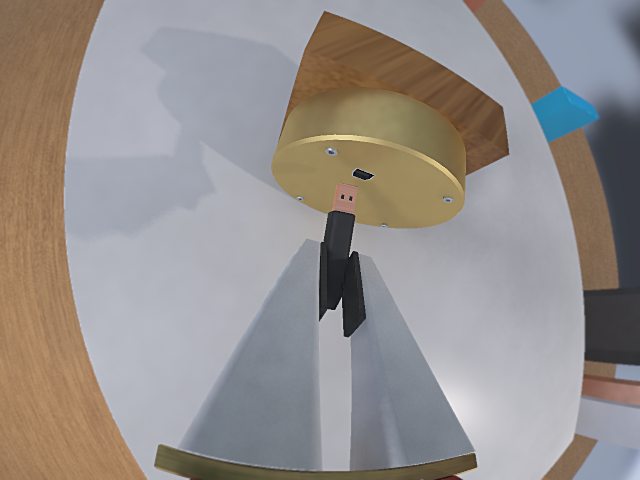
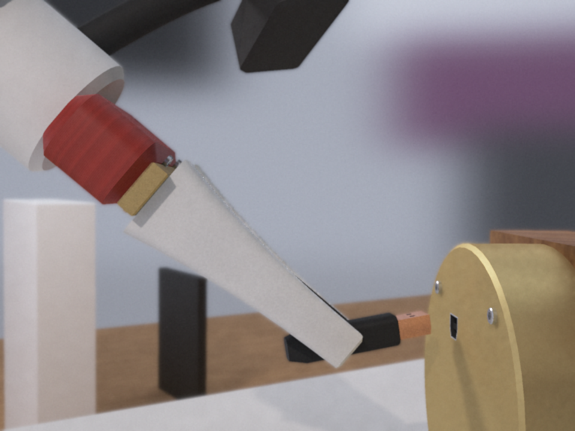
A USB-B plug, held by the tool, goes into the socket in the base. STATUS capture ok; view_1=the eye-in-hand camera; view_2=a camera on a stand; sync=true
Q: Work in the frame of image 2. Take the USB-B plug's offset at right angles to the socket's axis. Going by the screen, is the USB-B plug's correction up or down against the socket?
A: The correction is down on the screen.
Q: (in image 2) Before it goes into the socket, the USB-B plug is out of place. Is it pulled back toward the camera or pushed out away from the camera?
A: Pushed out
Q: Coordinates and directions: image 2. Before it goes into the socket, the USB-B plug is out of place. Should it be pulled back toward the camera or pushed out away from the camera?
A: Pulled back
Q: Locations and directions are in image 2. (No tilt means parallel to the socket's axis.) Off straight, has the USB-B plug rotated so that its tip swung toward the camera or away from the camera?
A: Away from the camera
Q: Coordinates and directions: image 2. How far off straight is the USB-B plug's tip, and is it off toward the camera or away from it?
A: 5°, away from the camera
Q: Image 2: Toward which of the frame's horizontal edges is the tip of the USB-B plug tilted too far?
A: Toward the top edge
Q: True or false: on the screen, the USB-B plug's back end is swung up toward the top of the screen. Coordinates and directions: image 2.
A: False
